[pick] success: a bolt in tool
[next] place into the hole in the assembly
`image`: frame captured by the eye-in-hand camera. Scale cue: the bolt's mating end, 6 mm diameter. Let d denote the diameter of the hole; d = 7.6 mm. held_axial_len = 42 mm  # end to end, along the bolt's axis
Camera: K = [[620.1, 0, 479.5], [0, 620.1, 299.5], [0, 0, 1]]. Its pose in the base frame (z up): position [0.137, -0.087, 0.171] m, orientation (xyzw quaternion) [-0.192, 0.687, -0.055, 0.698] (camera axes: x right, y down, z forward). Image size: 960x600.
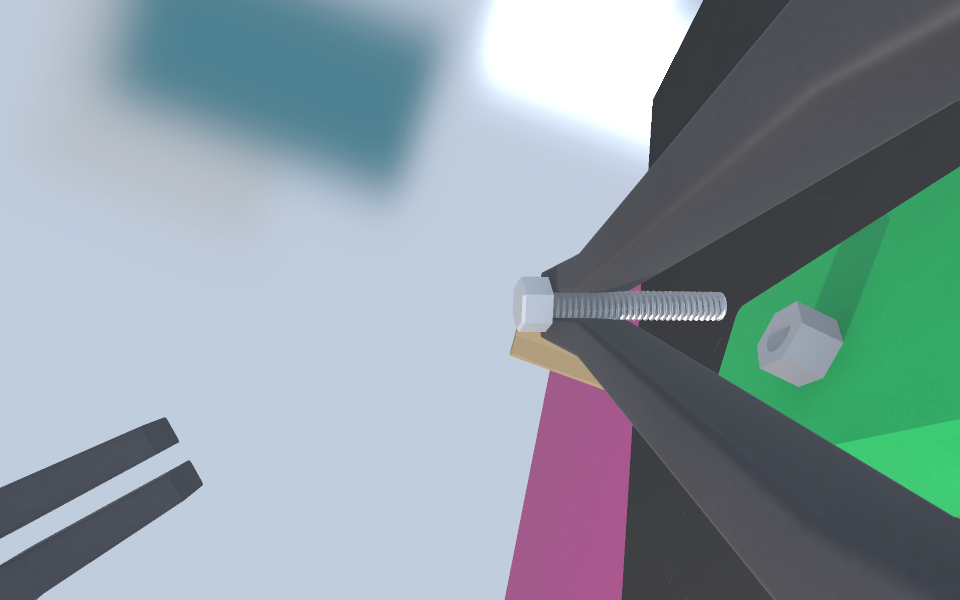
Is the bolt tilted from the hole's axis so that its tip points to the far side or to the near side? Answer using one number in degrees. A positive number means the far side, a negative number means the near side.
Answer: 15
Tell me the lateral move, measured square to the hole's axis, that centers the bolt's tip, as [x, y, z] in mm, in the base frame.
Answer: [1.2, 0.2, -0.1]
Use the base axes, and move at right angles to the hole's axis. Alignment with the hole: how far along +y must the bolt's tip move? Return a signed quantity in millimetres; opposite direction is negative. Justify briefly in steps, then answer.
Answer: Move toward the bottom of the picture ≈ 0.1 mm, along [-0.03, 1.00, 0.09]
Move to the far side ≈ 1.2 mm, along [1.00, 0.04, -0.06]
y: 0.1 × 1.0 + 1.2 × 0.04 = 0.1 mm
Answer: 0.1
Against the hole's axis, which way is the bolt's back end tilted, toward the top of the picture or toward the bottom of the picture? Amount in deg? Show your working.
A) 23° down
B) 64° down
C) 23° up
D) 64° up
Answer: Tip at [719, 306]
30 mm back along its center line: [576, 304]
If it were straight, that would be at [585, 241]
The difference has a component of 59.4 px toward the bottom of the picture
At about 5.07 px/mm, that's 59.4 / 5.07 = 11.7 mm
Its back end leans asin(11.7 / 30) = 23° that way, so its tip points toward the top of the picture
Answer: A
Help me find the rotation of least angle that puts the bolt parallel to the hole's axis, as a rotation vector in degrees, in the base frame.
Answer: [23, 15, 0]
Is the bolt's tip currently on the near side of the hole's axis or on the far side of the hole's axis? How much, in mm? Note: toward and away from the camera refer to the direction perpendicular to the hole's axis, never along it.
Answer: near side, 1.2 mm
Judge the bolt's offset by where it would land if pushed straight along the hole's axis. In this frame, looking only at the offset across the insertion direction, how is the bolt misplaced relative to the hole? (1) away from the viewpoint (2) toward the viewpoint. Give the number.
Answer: 2
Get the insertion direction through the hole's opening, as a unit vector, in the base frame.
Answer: [-0.06, 0.09, -0.99]
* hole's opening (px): [778, 334]
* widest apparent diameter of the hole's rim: 38 px
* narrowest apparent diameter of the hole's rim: 16 px
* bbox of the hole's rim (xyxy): [766, 318, 790, 351]
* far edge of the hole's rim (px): [771, 331]
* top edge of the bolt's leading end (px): [721, 292]
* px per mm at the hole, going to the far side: 2.1
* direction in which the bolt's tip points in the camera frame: [0.99, 0.01, 0.15]
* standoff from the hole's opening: 13.5 mm
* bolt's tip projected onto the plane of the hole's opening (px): [780, 335]
